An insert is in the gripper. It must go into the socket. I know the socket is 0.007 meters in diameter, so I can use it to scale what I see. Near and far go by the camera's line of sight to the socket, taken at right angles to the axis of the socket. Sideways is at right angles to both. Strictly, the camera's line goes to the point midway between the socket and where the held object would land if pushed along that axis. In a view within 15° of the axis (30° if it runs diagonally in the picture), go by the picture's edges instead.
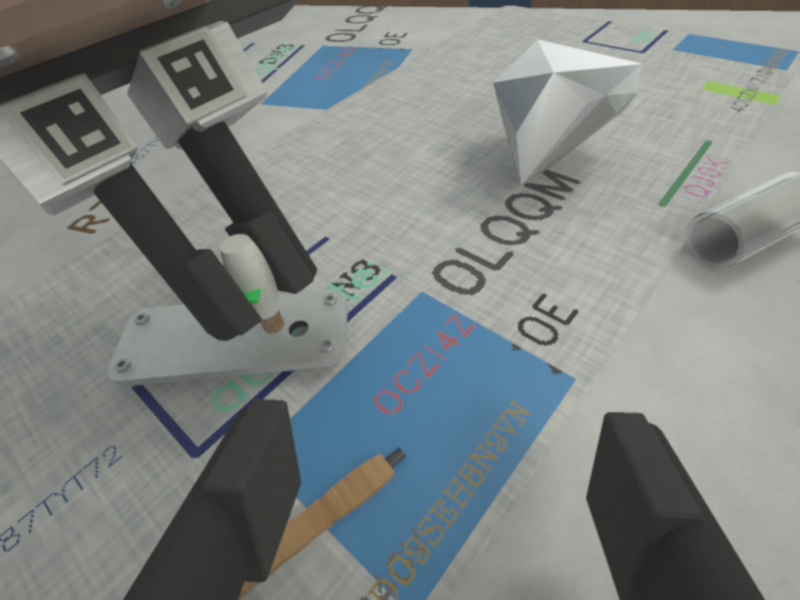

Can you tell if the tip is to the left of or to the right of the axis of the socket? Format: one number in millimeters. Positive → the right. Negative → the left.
-6.7
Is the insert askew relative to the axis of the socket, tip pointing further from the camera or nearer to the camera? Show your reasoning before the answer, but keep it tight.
Tip at [274, 325]
30 mm back along its center line: [240, 255]
If it were straight, that would be at [240, 258]
The difference has a component of 3.0 px further from the camera
At about 2.37 px/mm, that's 3.0 / 2.37 = 1.3 mm
Its top leans asin(1.3 / 30) = 2° that way, so its tip points nearer to the camera
Final answer: nearer
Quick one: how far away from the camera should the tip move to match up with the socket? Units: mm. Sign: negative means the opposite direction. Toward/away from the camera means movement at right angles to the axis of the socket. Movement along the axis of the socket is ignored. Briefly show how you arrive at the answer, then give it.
Tip at [274, 325], socket at [298, 328]
Gap along the axis ≈ 9.2 mm
Pushed straight in, it lands at [282, 342]
Its miss has a component of 6.0 px nearer to the camera
Scale that way ≈ 2.26 px/mm
Offset = 6.0 / 2.26 = 2.7 mm
Final answer: 2.7
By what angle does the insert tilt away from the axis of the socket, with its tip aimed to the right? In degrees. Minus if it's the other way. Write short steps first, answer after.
Tip at [274, 325]
30 mm back along its center line: [240, 255]
If it were straight, that would be at [240, 258]
The difference has a component of 1.8 px to the right
At about 3.87 px/mm, that's 1.8 / 3.87 = 0.5 mm
Its top leans asin(0.5 / 30) = 1° that way, so its tip points to the left
Final answer: -1
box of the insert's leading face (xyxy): [263, 317, 284, 334]
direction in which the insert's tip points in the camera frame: [0.10, 0.68, 0.73]
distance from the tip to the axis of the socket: 7.2 mm
